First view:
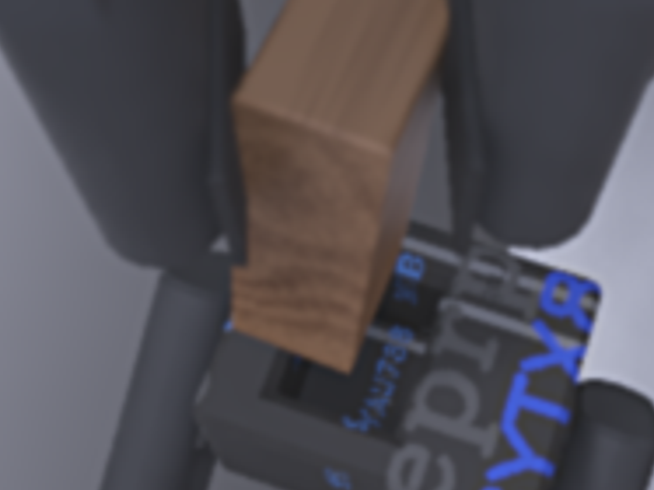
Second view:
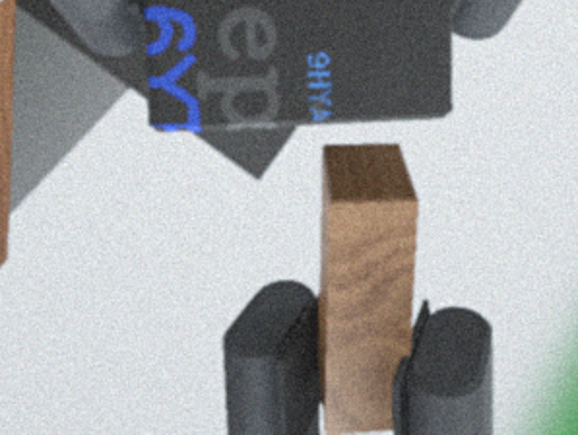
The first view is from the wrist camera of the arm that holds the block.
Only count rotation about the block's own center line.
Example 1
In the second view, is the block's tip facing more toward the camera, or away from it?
toward
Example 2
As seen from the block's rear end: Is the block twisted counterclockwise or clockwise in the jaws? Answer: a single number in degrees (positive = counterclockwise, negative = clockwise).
-23
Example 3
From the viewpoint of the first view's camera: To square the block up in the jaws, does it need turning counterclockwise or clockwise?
counterclockwise
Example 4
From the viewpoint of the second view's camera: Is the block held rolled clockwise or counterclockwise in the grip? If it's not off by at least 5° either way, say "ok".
counterclockwise
